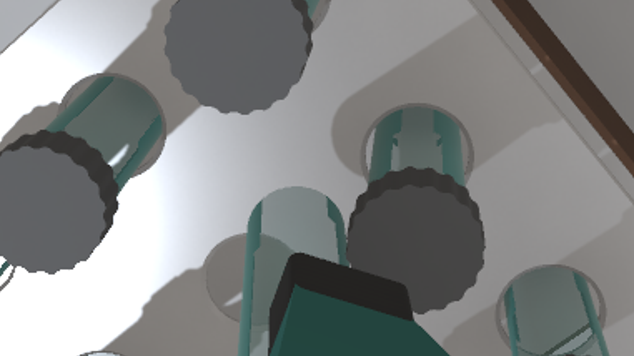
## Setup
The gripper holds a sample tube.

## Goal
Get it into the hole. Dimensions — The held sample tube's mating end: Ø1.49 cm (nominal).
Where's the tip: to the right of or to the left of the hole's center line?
Right
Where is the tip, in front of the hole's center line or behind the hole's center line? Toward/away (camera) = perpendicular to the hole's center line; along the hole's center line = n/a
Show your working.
Tip at (295, 229), hole at (253, 283)
Gap along the axis ≈ 19.9 mm
Pushed straight in, it lands at (307, 187)
Its miss has a component of 107.6 px toward the viewer
Scale that way ≈ 5.45 px/mm
Offset = 107.6 / 5.45 = 19.7 mm
So: In front
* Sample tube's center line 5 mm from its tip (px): (296, 242)
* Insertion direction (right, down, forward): [0.09, -0.34, 0.94]
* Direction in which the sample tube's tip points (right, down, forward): [-0.02, -0.36, 0.93]
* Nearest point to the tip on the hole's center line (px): (237, 333)
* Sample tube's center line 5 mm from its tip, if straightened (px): (292, 241)
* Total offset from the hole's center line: 20.2 mm
